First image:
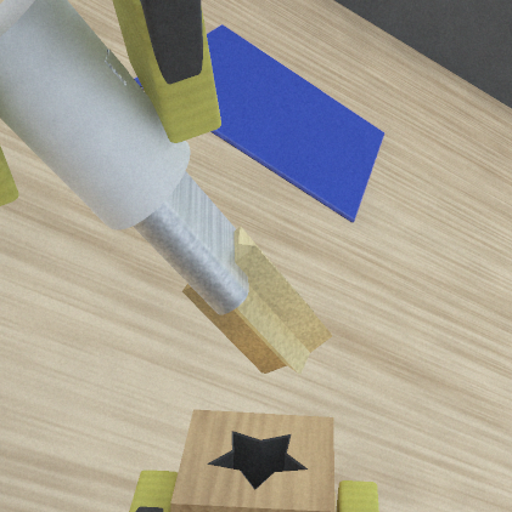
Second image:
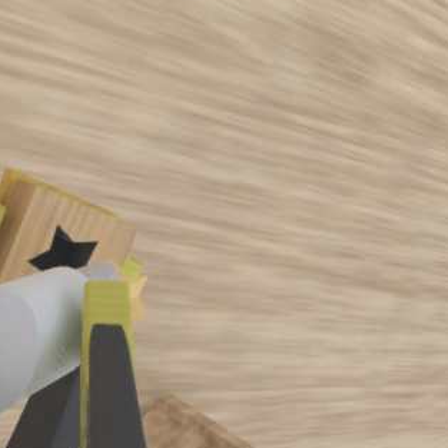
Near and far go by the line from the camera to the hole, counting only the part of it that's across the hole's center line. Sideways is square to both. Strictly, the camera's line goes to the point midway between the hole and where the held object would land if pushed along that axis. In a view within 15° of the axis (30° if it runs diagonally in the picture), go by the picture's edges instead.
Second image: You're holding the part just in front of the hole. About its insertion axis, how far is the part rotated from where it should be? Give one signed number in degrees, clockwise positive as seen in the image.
-3°
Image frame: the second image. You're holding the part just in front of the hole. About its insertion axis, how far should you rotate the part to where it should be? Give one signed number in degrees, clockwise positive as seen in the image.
+3°
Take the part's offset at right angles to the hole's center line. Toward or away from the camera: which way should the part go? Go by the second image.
Toward the camera
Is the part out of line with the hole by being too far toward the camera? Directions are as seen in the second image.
No
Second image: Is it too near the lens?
No
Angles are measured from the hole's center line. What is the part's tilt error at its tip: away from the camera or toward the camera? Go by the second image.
The tip is off by 36° away from the camera.
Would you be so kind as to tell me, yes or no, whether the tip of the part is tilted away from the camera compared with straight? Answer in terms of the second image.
Yes
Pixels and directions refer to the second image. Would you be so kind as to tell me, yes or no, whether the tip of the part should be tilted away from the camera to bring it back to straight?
No
